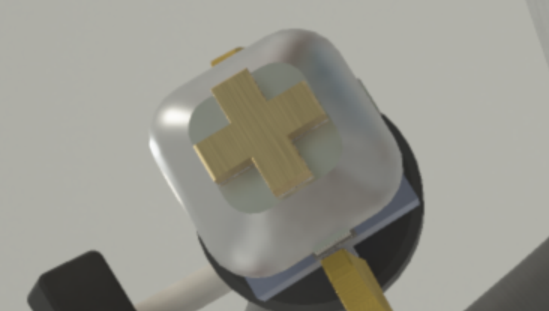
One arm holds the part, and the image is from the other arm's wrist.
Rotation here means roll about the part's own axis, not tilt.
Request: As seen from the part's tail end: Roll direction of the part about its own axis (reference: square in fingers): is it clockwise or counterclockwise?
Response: clockwise

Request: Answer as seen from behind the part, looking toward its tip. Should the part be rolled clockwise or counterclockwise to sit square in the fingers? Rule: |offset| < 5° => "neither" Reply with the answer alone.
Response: neither

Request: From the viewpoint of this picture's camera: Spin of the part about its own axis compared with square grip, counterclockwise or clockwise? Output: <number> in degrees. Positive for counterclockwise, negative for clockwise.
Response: 2
